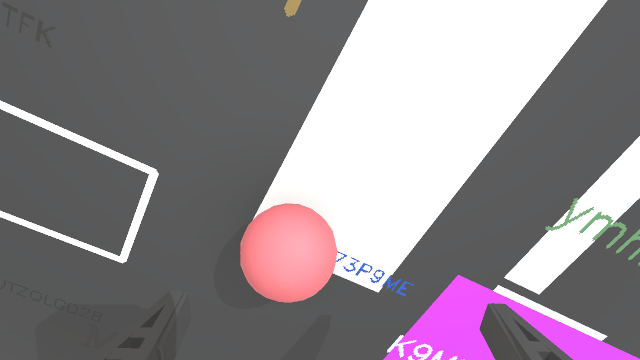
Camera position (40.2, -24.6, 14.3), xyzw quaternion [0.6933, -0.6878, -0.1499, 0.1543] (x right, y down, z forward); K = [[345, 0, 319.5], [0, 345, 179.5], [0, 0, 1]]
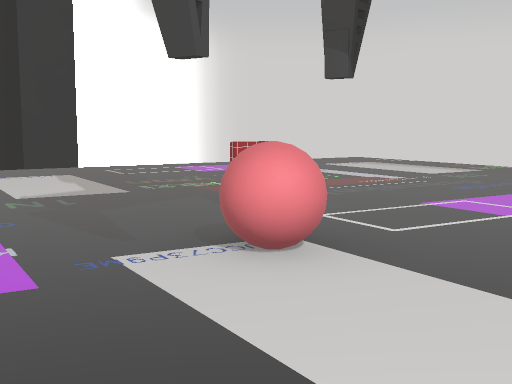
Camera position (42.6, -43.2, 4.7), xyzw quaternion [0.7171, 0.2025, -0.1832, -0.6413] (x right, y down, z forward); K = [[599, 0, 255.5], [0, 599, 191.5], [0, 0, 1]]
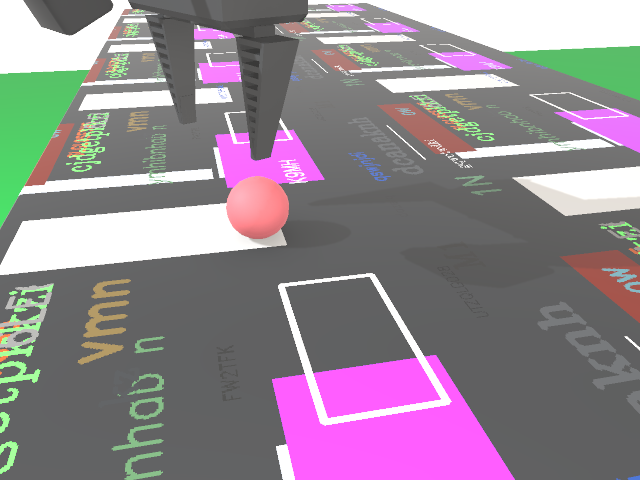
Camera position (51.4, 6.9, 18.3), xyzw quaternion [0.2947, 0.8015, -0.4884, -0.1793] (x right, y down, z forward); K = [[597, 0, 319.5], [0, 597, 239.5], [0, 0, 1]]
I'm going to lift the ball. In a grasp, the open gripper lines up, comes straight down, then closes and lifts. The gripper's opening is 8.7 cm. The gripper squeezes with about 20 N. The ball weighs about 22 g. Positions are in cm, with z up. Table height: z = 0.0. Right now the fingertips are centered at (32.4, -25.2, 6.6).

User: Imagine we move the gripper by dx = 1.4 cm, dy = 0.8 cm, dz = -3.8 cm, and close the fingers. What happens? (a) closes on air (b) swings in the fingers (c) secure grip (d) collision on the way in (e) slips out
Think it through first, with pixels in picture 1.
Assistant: Open fingertips: (198, 200) and (427, 210)
Their height above the table: 2.8 cm
Way in: clear.
Between the pads: nothing. They close 0.3 cm to the side of it.
Answer: a

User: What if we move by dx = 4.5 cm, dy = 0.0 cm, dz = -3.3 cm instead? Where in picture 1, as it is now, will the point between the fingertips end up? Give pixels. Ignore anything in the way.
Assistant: (337, 131)

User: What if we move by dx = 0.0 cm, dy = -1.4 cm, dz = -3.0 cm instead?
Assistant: (370, 249)
